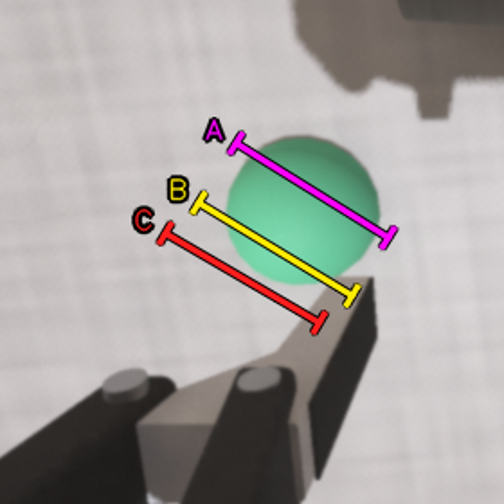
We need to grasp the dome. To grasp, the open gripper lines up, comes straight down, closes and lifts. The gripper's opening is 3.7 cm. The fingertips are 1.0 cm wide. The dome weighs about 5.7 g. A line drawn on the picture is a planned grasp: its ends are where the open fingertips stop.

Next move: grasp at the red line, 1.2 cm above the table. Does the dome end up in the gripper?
No.
